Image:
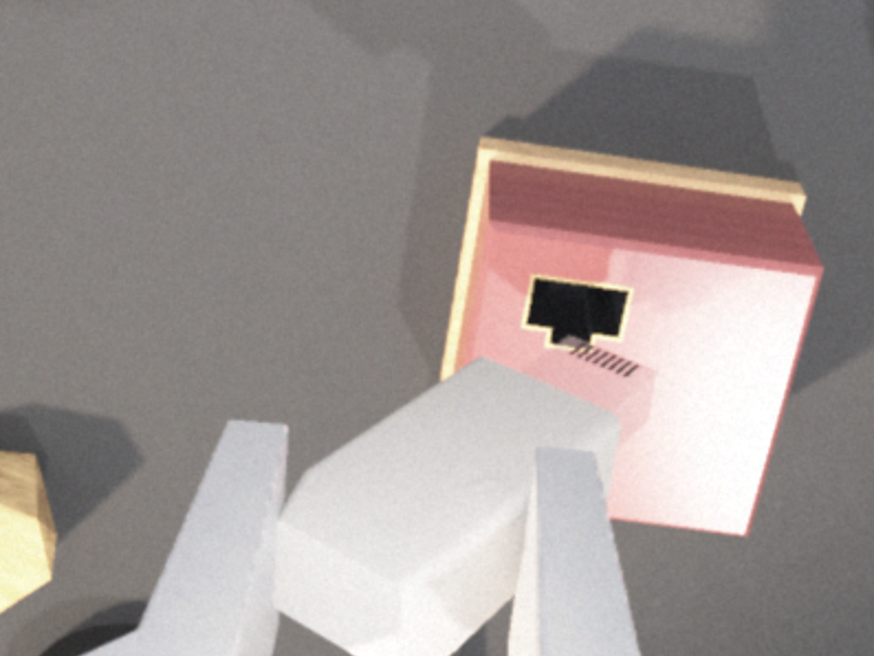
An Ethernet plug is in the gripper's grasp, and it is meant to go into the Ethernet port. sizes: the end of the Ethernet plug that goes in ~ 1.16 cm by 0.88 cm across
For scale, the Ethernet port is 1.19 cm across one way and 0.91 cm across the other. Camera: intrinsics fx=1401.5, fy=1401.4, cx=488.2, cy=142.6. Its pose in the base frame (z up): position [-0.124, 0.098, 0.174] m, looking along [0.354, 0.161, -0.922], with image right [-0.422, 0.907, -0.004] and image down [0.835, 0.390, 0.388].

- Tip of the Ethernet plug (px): [609, 377]
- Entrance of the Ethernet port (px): [577, 307]
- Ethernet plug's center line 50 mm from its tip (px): [334, 594]
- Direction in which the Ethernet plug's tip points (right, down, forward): [0.55, -0.25, 0.80]
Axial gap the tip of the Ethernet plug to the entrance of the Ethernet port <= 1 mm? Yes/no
No
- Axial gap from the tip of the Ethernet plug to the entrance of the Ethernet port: 11 mm
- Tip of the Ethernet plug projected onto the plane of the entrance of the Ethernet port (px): [603, 329]
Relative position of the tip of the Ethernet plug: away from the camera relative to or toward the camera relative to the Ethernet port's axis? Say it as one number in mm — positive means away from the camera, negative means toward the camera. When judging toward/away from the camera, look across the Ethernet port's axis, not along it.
+3
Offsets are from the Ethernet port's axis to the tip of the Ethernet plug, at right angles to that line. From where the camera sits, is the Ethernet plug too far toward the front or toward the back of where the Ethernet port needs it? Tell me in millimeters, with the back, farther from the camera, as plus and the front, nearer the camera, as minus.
+3 mm
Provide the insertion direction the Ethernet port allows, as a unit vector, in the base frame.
[0.00, 0.00, -1.00]
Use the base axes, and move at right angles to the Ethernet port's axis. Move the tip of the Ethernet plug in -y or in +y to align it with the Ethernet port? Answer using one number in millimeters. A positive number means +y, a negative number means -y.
-4
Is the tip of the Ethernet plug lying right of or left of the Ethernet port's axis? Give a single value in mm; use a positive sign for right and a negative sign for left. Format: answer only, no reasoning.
+3
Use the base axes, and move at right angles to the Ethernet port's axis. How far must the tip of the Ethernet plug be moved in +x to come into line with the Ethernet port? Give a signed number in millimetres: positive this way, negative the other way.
-1
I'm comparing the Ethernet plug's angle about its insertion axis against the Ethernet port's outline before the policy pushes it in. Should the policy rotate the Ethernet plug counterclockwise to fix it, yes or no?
No.
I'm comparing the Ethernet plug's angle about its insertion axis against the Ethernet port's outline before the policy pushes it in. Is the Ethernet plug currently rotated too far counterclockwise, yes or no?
Yes.
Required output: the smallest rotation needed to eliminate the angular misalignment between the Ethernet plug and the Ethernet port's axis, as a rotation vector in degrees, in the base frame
[-32, -10, 0]
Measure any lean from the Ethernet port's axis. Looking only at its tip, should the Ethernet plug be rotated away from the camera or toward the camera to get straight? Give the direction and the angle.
Toward the camera, 10°
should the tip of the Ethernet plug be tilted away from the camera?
no
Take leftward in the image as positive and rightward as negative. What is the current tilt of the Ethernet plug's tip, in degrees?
-32°
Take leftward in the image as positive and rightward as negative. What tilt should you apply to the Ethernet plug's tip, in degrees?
32°
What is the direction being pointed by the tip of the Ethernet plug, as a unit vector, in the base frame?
[-0.16, 0.53, -0.83]
